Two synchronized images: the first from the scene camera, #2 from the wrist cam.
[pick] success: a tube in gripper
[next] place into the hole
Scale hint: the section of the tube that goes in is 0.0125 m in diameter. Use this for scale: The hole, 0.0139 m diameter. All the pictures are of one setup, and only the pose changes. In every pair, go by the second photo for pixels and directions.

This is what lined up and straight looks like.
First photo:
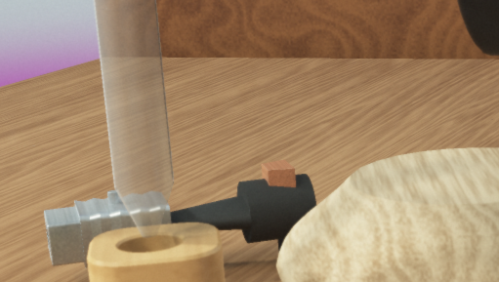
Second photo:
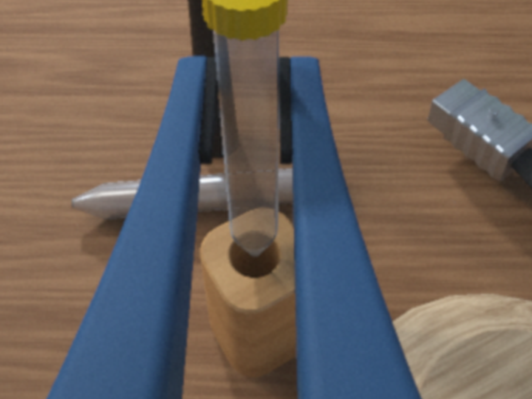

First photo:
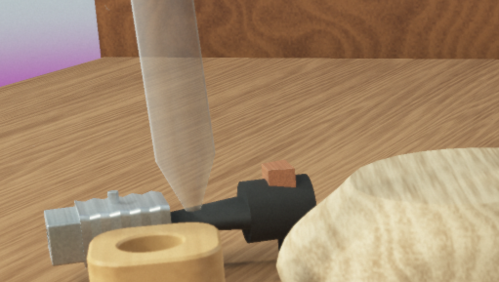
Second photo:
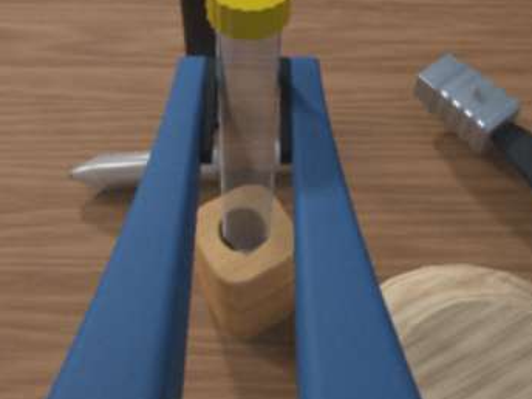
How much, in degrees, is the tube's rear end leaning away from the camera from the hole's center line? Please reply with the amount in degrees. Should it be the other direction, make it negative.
4

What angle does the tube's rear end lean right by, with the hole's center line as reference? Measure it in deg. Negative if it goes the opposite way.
2

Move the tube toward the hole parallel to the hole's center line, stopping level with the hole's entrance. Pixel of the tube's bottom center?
[247, 262]

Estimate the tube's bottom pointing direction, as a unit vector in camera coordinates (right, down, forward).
[-0.04, 0.72, 0.70]

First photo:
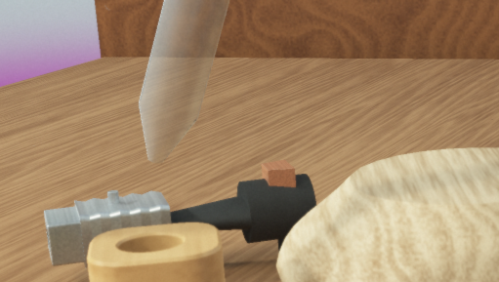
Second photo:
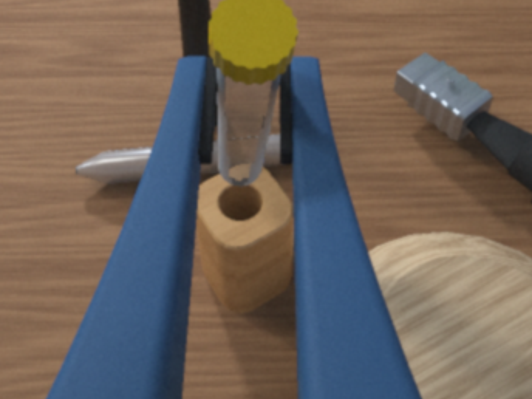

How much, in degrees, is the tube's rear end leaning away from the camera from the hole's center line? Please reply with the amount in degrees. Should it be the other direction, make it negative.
-20

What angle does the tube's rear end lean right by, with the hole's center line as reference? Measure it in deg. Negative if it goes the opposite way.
3

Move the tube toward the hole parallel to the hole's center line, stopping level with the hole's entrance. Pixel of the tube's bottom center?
[241, 209]

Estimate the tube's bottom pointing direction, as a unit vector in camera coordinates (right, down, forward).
[-0.08, 0.43, 0.90]

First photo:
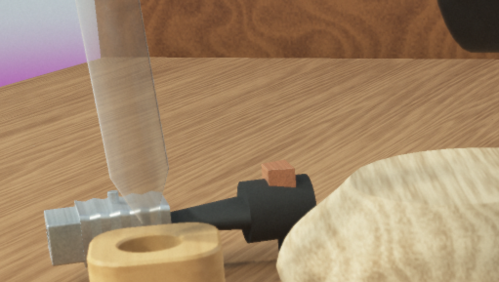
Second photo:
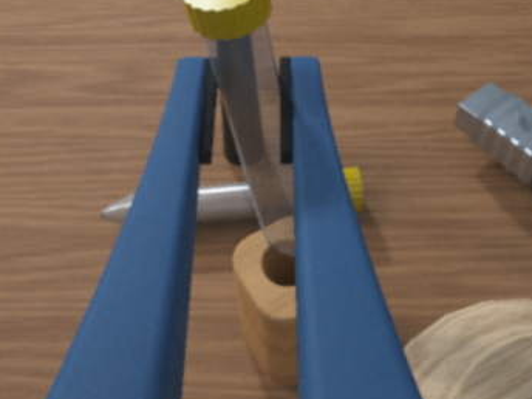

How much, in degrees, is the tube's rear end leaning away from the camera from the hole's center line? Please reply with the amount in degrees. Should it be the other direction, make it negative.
0

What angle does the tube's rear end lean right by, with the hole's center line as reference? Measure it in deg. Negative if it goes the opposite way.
-7

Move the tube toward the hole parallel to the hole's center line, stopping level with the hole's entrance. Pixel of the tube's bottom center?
[293, 259]

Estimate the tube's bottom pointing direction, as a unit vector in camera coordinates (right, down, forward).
[0.15, 0.72, 0.68]

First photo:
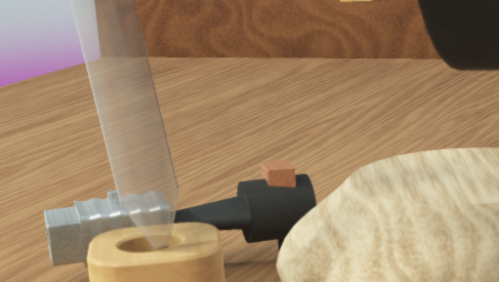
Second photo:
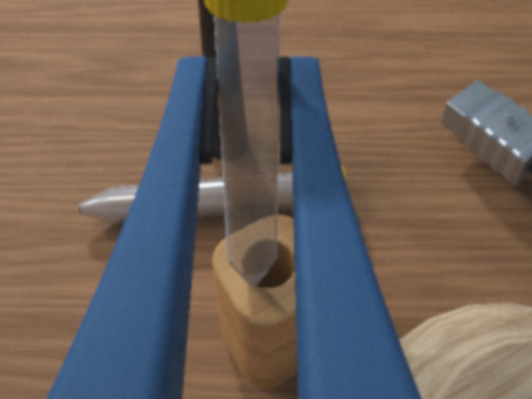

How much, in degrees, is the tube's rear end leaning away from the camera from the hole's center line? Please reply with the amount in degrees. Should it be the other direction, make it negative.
9

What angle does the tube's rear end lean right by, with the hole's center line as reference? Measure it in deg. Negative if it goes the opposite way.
1

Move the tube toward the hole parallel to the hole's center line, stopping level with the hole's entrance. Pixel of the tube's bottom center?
[252, 282]

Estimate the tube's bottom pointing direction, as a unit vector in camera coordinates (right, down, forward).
[-0.01, 0.81, 0.58]
